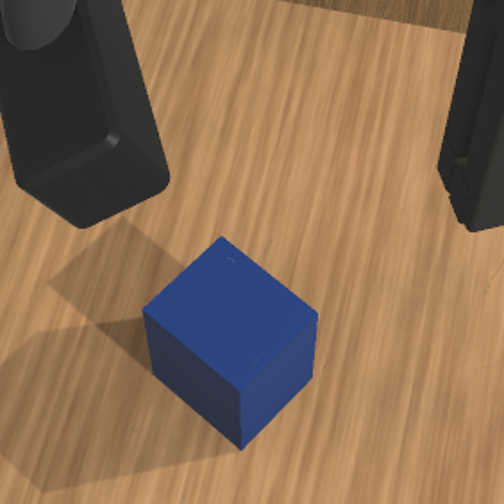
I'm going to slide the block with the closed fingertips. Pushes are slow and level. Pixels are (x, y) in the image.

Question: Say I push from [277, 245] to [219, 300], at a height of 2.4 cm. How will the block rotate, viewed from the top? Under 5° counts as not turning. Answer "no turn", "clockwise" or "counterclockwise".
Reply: counterclockwise
